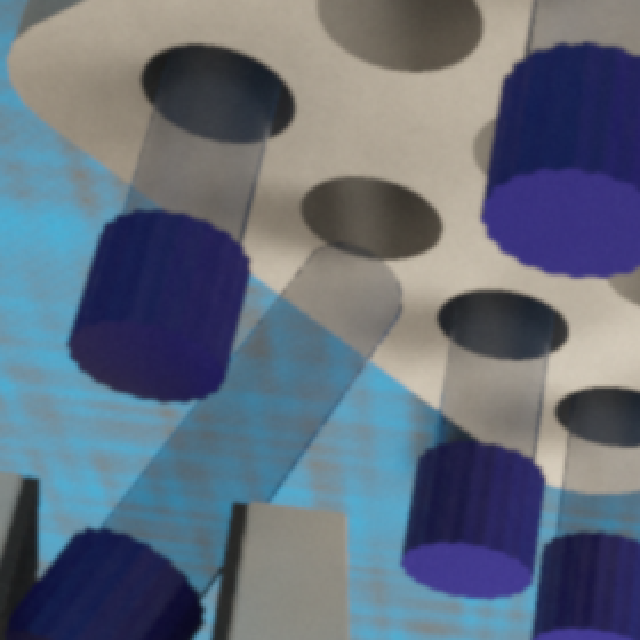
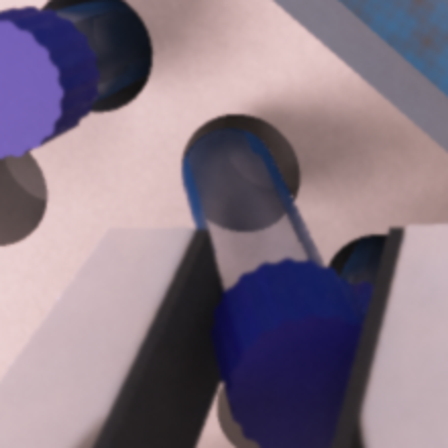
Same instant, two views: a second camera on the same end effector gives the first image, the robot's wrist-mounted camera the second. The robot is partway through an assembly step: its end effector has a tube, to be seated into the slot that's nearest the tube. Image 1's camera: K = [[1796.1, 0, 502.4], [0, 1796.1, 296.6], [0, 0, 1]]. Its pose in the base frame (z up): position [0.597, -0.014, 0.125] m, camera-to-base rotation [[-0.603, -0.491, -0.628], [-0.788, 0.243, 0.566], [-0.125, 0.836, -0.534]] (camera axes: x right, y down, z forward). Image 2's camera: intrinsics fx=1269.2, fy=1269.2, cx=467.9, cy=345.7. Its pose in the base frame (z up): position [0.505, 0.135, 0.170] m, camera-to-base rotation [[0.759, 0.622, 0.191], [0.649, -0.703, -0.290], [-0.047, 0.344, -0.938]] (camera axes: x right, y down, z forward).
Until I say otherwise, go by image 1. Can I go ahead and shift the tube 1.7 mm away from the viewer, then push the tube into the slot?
Not yet. That move goes the wrong way. Tilt the tube's tail end 19 deg to the right and 9 deg away from the viewer, pivoting on its tip. Move the tube 1.7 mm toward the viewer. Then slide it straight in.

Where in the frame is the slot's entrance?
(371, 219)

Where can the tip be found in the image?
(359, 280)

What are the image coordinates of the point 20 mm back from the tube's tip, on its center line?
(251, 426)

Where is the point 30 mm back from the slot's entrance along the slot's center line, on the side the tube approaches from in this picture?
(314, 504)

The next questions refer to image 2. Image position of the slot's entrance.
(240, 174)

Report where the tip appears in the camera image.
(227, 170)

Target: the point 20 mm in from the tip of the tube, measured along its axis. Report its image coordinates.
(255, 242)

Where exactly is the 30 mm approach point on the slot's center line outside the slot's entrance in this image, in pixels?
(170, 245)

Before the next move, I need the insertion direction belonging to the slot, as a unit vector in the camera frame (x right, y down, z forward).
[0.05, -0.34, 0.94]

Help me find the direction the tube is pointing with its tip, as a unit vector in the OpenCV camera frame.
[-0.29, -0.46, 0.84]

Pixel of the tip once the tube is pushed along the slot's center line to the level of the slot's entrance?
(239, 159)

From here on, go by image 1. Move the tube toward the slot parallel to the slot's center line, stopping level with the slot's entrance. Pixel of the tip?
(369, 229)
